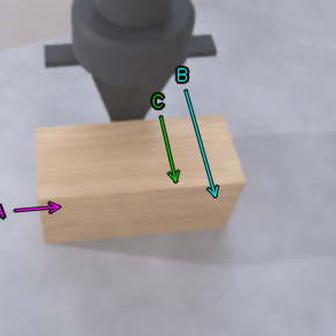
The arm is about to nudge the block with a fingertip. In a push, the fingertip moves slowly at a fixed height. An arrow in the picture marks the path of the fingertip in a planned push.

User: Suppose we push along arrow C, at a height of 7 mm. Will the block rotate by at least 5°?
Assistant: Yes
